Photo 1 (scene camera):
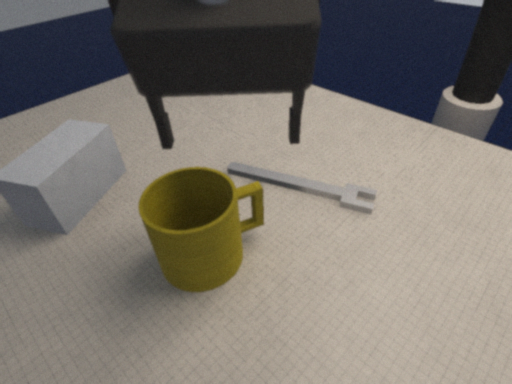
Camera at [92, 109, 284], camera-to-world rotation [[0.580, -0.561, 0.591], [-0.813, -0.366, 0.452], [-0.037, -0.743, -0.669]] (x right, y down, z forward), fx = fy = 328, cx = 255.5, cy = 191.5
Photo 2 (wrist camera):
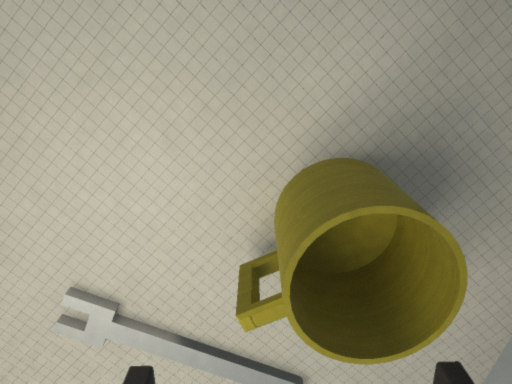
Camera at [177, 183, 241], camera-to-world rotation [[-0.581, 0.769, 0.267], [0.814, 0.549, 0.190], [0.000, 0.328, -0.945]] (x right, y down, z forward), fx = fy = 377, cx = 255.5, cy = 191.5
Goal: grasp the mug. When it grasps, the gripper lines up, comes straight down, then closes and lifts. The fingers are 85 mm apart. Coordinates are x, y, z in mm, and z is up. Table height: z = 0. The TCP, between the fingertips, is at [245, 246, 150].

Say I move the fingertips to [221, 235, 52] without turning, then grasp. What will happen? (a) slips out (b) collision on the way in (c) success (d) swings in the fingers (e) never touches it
b

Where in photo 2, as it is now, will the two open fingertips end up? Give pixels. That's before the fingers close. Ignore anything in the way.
[206, 193] and [366, 190]
